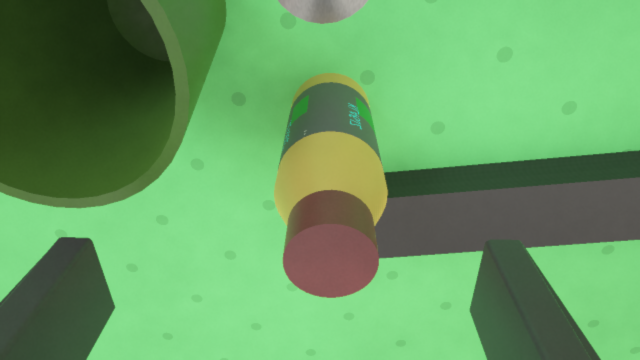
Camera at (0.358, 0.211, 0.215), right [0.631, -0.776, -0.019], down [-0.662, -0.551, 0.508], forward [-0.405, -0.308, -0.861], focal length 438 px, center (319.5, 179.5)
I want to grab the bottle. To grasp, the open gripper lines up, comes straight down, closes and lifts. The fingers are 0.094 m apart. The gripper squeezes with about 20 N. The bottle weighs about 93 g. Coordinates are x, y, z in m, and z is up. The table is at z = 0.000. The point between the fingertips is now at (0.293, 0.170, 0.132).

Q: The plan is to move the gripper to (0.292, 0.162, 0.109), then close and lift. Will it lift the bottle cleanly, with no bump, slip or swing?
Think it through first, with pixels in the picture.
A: Open fingertips: (161, 236) and (469, 238)
Their height above the table: 0.109 m
Way in: clear.
The fingers overlap it by 0.009 m from their tips.
Width at the pads: 0.027 m
Once gripped, the pads press on it head-on.
Weight: about 93 g
Center of mass: (330, 158), 0.002 m horizontally from the middle of where it's gripped
The pads can hold that.
Answer: Yes.

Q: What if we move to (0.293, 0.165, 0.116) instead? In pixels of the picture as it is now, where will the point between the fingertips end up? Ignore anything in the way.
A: (305, 245)

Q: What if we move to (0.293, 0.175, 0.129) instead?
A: (272, 258)

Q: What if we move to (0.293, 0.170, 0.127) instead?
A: (290, 262)

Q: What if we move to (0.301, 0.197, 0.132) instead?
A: (215, 195)
